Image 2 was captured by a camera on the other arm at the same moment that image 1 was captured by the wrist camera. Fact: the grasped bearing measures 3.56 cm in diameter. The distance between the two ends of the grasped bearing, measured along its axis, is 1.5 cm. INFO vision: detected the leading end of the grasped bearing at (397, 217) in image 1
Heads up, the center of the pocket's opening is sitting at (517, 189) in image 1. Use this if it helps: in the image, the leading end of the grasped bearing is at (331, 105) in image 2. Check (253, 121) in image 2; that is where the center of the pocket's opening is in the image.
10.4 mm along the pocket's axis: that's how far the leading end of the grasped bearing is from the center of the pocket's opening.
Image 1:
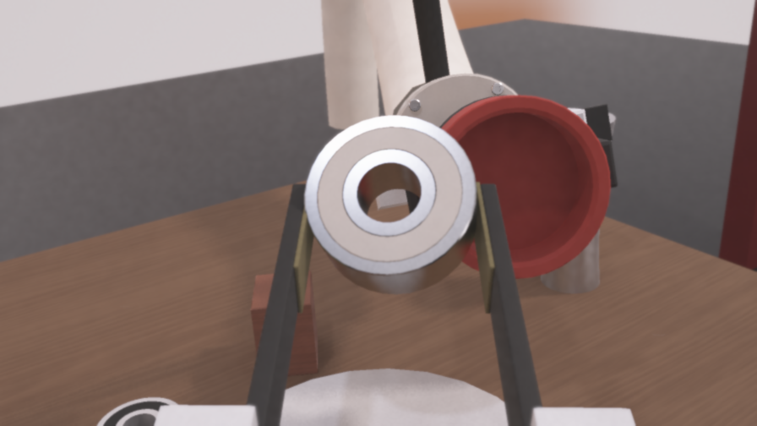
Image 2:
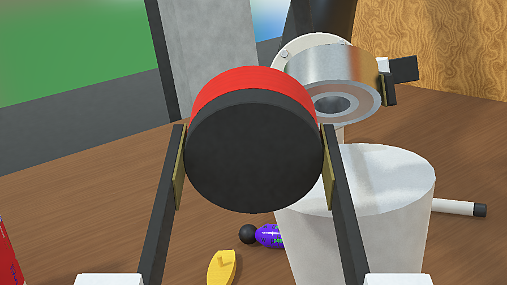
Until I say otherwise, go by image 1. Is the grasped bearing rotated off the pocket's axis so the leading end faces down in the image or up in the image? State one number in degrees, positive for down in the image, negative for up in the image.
30

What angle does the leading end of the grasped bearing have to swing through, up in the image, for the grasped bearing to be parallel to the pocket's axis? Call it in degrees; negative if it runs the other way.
30

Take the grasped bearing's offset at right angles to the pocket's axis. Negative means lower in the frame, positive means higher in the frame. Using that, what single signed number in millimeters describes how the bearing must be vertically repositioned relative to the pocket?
+5.0 mm

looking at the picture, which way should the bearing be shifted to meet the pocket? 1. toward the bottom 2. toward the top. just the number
2

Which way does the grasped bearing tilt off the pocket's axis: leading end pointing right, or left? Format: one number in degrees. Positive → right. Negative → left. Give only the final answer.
7

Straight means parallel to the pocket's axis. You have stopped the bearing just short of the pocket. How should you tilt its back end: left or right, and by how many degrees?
Right, 7°
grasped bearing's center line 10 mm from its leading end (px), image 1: (391, 200)
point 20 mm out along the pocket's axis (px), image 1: (533, 201)
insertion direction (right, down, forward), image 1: [0.02, -0.16, 0.99]
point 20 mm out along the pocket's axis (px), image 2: (253, 93)
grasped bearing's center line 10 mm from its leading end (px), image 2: (330, 81)
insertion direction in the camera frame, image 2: [0.00, 0.57, -0.82]
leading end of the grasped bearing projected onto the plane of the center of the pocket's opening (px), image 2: (335, 120)
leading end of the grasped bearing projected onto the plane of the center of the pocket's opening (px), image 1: (396, 209)

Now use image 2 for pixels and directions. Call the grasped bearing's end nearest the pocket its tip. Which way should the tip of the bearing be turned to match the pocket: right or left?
Right

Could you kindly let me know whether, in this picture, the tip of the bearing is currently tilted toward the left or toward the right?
The tip is tilted toward the left.

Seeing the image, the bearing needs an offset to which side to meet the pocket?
The left
